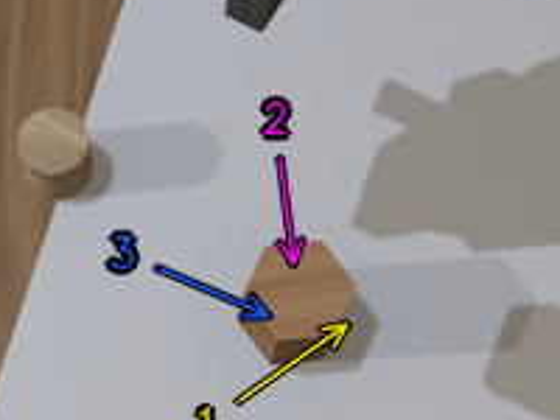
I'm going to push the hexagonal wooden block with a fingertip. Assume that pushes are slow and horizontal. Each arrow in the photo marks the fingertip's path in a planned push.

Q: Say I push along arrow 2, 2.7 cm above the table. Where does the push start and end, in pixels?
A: From (280, 158) to (293, 263)

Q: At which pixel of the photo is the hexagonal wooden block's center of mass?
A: (295, 304)

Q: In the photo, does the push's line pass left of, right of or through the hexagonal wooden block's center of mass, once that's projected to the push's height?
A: Through it

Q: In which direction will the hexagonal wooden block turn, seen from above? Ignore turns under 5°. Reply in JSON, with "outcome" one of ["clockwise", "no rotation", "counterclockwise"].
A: {"outcome": "no rotation"}
